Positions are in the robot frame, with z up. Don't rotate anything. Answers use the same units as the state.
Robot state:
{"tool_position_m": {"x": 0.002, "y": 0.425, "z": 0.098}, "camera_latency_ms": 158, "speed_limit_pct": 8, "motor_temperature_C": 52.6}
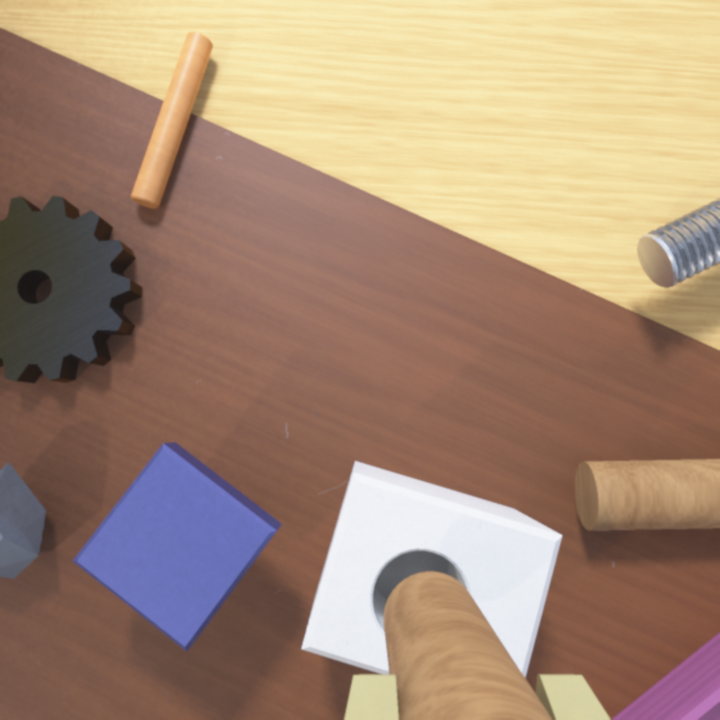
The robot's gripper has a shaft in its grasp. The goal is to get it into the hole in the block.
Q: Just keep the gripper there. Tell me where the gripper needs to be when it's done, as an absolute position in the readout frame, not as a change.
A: {"x": 0.002, "y": 0.425, "z": 0.098}
